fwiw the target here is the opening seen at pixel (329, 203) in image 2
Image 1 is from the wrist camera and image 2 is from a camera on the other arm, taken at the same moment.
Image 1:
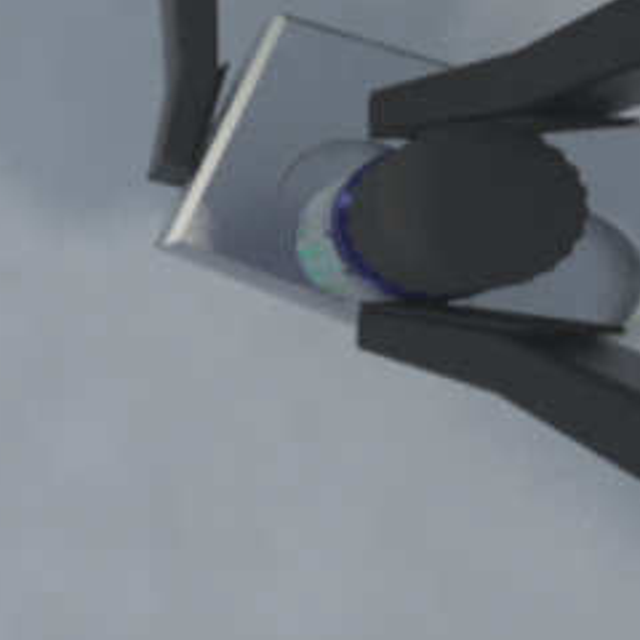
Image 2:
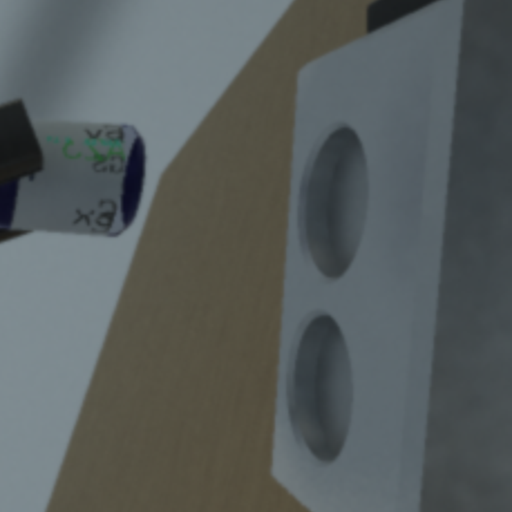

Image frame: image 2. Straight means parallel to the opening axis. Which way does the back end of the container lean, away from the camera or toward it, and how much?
Toward the camera, 3 degrees.
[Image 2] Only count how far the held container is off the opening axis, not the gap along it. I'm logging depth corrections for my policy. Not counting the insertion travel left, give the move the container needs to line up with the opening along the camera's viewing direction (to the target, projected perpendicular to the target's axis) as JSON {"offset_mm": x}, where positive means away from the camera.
{"offset_mm": -12}
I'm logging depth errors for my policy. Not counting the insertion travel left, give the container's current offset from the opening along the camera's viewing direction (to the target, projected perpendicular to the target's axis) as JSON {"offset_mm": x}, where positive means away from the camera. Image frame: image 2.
{"offset_mm": 12}
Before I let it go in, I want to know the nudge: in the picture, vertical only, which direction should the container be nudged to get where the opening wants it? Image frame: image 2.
Down
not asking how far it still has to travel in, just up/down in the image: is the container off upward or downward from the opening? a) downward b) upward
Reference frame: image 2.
b
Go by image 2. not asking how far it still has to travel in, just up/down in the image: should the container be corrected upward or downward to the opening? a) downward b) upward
a
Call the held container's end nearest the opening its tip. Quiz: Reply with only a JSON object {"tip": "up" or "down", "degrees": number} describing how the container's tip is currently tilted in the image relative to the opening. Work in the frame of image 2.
{"tip": "down", "degrees": 5}
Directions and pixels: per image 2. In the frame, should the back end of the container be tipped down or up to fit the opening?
down
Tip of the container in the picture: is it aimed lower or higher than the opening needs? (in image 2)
lower
